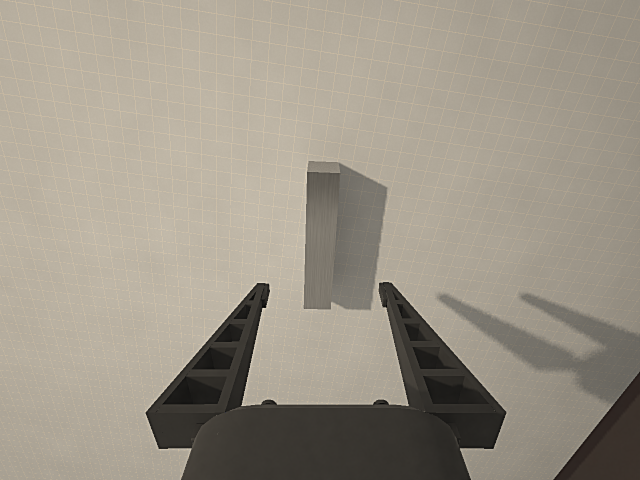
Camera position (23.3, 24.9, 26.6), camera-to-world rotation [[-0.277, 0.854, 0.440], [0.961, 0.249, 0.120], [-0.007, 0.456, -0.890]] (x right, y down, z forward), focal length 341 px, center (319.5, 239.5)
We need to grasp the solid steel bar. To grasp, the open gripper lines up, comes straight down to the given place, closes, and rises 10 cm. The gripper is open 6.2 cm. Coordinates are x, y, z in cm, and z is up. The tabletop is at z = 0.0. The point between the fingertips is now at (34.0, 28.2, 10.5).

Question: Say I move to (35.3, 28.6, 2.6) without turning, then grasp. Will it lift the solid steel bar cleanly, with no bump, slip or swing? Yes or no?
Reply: Yes
